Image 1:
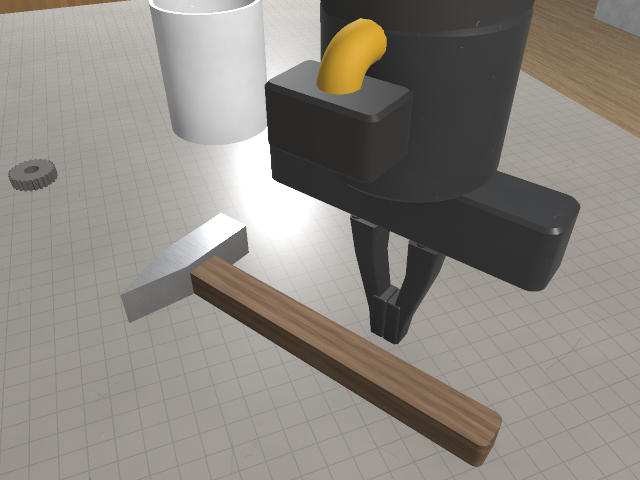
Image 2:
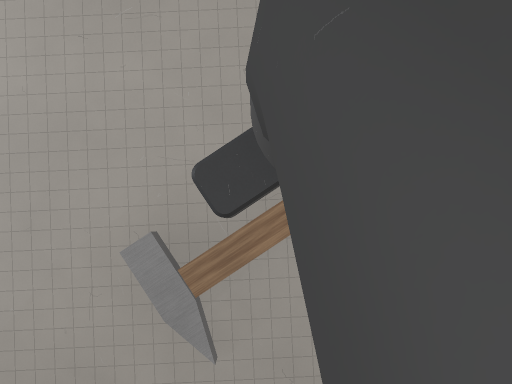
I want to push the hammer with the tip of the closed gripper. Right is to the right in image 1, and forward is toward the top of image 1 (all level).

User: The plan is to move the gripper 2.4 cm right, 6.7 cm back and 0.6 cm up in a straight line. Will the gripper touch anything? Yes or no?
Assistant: Yes
